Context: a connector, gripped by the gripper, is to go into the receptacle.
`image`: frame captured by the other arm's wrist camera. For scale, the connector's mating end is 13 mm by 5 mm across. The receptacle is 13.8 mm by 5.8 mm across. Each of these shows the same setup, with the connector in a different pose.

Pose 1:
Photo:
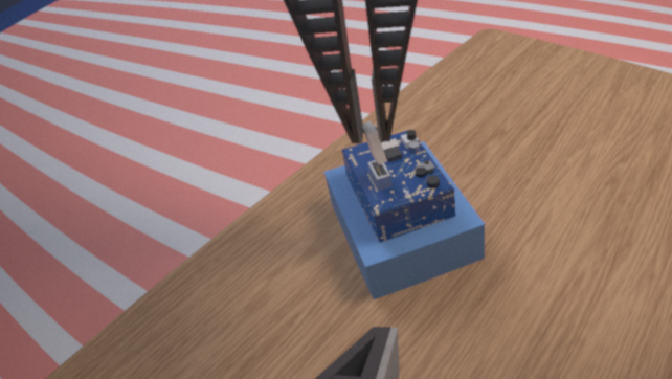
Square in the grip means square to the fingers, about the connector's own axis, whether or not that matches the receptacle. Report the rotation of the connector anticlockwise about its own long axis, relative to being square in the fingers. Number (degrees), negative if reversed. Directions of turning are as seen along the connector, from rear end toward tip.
21

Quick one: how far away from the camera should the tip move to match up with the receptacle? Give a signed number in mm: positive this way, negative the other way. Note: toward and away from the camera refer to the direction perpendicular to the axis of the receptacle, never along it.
3.4

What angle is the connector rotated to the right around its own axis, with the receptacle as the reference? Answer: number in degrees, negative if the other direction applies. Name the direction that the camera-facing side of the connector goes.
1

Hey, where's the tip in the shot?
(379,158)

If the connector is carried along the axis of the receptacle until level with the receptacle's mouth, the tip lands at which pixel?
(381,171)

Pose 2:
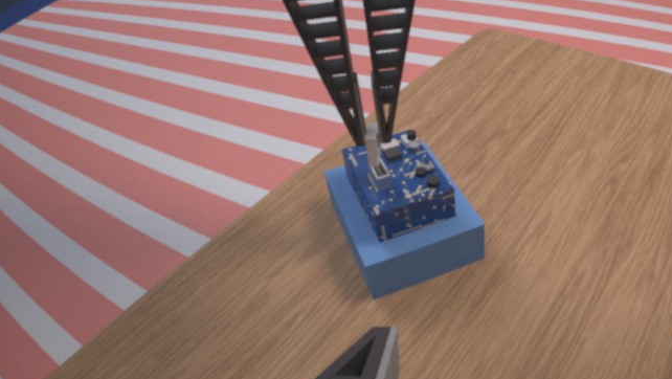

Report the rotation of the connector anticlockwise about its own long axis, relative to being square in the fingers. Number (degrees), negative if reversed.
-9

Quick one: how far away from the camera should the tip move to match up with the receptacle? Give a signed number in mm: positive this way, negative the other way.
0.4

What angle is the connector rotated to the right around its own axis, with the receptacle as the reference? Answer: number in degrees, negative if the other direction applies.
-26

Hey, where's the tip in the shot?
(375,159)

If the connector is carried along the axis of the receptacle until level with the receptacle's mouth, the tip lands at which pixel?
(376,169)

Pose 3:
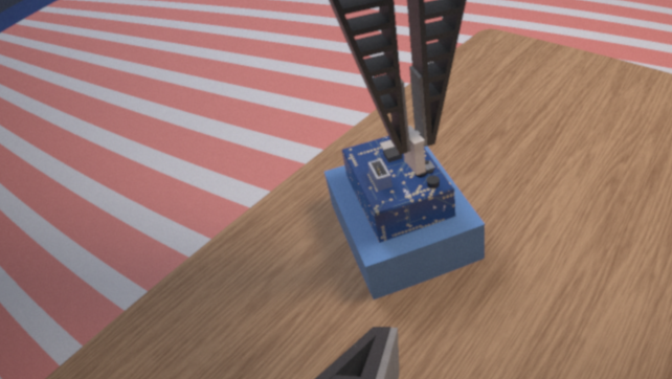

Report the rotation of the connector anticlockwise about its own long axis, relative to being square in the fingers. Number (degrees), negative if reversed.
6

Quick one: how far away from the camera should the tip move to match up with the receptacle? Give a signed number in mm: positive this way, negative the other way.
27.6

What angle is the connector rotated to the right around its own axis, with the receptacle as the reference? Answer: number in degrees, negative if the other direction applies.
6

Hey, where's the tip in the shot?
(415,166)

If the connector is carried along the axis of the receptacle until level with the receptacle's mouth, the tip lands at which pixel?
(418,196)

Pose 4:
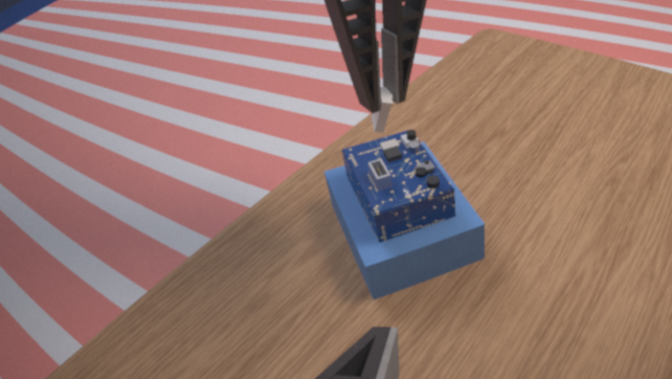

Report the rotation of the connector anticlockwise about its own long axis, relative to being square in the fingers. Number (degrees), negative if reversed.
-26

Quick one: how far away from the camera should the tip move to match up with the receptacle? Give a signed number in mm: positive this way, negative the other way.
-0.6

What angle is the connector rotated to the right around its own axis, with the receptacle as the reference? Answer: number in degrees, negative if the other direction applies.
-10

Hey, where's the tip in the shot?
(377,125)

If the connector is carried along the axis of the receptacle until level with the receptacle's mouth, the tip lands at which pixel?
(382,167)

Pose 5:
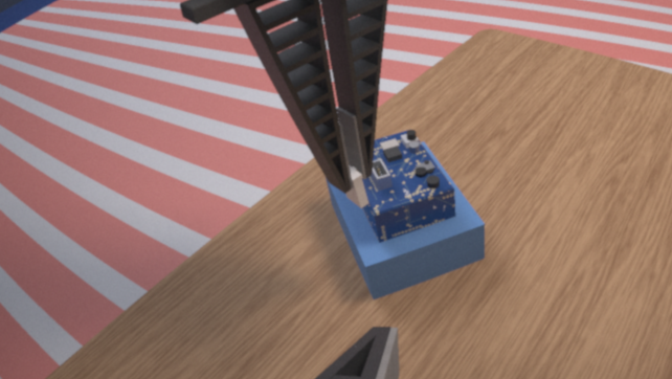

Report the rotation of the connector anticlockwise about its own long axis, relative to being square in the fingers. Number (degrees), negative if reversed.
-7

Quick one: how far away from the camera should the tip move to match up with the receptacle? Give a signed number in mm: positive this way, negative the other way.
27.5

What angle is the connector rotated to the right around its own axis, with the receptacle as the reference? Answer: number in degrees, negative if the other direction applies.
19

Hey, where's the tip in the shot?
(357,200)

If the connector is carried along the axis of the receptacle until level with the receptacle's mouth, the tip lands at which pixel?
(358,205)

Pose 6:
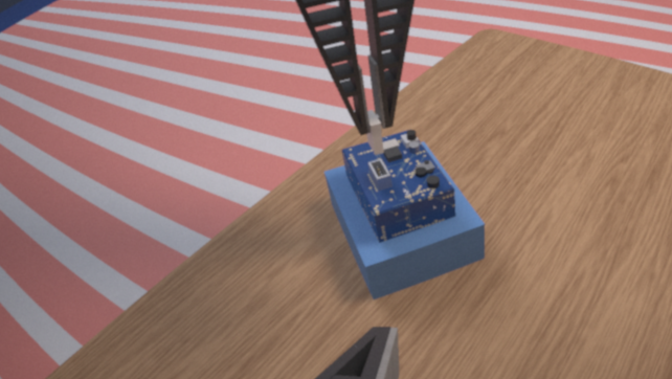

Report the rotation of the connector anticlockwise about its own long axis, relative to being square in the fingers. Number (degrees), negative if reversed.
0

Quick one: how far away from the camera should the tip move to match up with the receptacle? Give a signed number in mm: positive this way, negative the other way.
0.0

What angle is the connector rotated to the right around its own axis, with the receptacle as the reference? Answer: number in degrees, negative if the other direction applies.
0

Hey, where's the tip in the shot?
(375,147)

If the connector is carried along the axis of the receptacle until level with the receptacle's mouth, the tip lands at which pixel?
(379,168)

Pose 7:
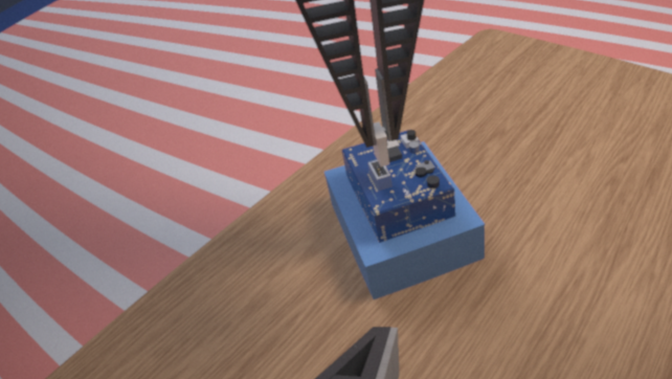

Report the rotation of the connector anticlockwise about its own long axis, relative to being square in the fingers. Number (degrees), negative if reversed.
0

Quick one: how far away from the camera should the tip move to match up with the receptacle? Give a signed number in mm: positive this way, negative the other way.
1.9

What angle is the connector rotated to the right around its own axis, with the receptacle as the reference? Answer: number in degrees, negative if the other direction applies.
-3

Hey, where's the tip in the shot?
(381,159)

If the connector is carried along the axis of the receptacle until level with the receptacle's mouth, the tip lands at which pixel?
(383,169)

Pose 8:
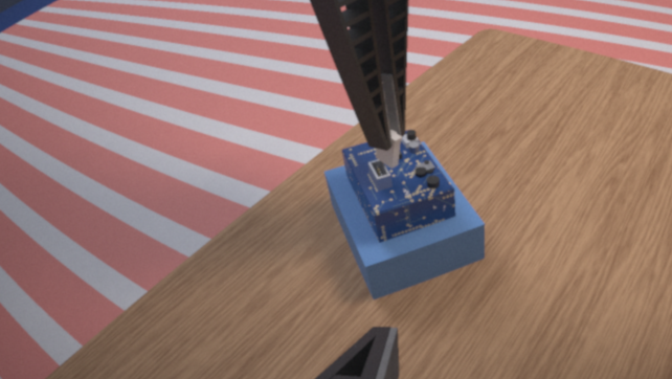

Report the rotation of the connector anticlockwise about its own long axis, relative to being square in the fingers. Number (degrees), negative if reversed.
-12

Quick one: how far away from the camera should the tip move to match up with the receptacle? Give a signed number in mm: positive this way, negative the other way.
-3.6

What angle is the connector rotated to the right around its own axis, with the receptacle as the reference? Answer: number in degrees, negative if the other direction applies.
26

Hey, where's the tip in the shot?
(386,161)

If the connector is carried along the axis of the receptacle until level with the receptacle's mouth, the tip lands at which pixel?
(386,163)
